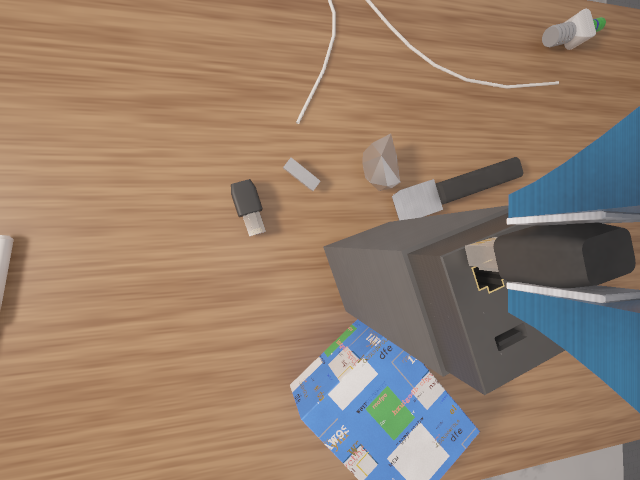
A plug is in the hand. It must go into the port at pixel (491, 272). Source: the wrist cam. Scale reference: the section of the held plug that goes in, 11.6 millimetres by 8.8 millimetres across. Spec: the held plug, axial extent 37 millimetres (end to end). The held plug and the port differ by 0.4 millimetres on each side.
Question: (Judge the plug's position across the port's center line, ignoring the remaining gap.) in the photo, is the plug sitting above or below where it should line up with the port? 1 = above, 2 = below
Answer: 1
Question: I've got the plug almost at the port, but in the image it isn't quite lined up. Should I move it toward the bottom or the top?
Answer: bottom
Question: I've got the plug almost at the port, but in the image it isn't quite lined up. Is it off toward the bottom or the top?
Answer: top
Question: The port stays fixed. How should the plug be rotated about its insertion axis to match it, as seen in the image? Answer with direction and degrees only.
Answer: counterclockwise 6 degrees
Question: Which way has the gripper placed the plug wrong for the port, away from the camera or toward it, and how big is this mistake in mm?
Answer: Toward the camera, 5.3 mm.
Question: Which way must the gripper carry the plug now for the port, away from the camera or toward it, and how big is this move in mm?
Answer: Away from the camera, 5.3 mm.
